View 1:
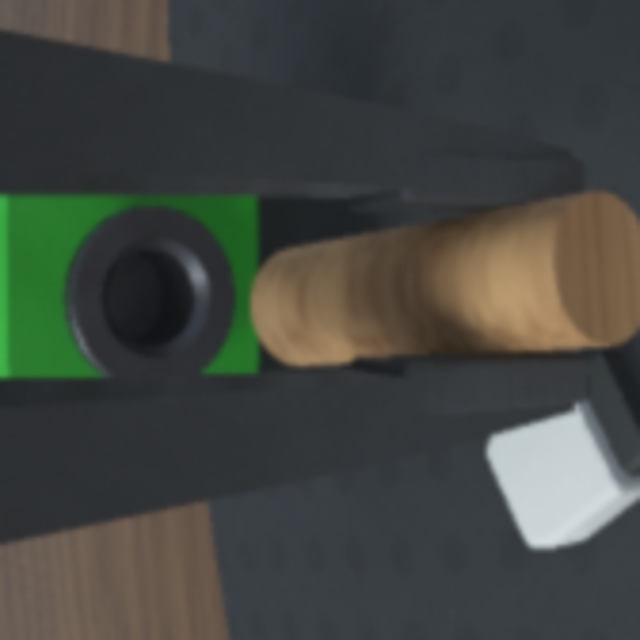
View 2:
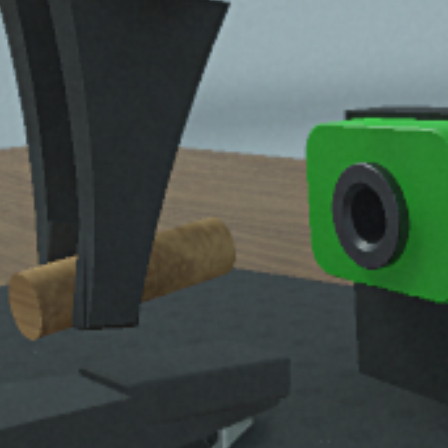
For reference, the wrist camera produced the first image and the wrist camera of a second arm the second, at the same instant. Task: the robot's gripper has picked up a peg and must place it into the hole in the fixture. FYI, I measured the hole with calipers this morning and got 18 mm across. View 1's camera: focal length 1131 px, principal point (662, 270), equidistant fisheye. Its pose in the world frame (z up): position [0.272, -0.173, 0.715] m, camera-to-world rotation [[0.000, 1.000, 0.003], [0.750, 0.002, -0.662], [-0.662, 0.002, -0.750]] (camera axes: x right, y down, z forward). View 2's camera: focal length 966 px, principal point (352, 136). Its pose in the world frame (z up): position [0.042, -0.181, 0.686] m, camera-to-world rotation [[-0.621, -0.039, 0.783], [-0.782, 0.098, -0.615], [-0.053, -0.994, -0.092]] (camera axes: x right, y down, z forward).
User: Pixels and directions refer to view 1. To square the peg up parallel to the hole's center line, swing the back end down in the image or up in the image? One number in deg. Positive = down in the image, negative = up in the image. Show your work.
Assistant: Tip at (300, 306)
50 mm back along its center line: (554, 274)
If it were straight, that would be at (530, 319)
The difference has a component of 46.1 px up in the image
At about 9.03 px/mm, that's 46.1 / 9.03 = 5.1 mm
Its back end leans asin(5.1 / 50) = 6° that way, so its tip points down in the image
So: 6
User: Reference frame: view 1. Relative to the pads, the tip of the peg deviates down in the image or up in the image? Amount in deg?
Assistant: down, 5°
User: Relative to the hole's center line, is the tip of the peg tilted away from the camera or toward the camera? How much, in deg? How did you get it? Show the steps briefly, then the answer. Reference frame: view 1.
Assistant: If it were straight, the peg would be seen about 30° from end-on
It's seen about 35° from end-on
Its back end leans 35 - 30 = 5° away from the camera, so its tip points toward the camera
So: toward, 5°
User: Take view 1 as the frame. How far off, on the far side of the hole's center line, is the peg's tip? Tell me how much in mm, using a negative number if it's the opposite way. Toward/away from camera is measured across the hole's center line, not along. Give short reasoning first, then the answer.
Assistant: View 1: tip at (300, 306), hole at (156, 298)
View 2: tip at (217, 245), hole at (363, 216)
Let g be the gap along the axis, d the offset away from view 1's camera, and s the offset downward in view 1
s ≈ 0.0 mm
In view 1 it looks 20.9 mm out along the axis: 0.39 g + 0.92 d = 20.9
In view 2 it looks 41.9 mm out along the axis: 0.79 g + 0.18 d + 0.59 s = 41.9
Solving: g = 53.0 mm, d = 0.3 mm
So: 0.3
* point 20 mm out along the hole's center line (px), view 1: (201, 300)
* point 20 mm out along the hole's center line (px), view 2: (312, 226)
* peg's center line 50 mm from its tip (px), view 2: (53, 297)
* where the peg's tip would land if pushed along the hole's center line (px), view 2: (363, 217)
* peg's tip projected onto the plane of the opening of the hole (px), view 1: (157, 298)
